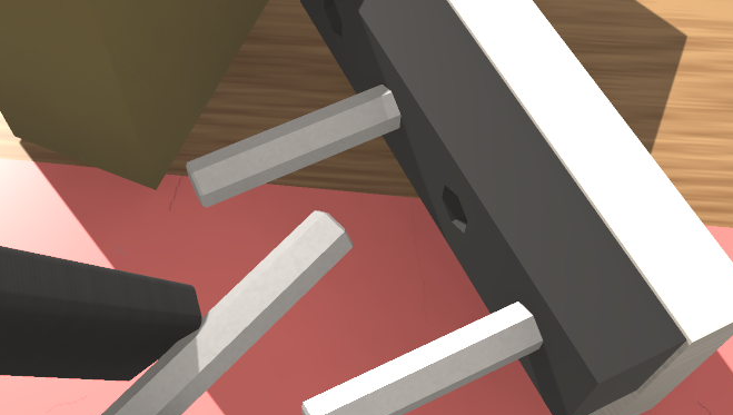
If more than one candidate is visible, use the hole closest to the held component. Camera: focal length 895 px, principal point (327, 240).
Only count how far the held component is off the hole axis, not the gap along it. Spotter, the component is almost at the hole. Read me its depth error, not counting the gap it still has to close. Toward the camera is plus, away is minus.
+6.0 mm
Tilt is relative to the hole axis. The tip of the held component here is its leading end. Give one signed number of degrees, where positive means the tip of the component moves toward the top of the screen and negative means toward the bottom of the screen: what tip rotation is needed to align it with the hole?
-20
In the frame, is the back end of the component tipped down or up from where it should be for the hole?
down
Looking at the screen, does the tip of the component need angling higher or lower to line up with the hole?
Lower
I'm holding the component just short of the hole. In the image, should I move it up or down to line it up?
down
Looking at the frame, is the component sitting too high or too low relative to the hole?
Too high
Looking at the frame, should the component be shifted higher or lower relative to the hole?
Lower
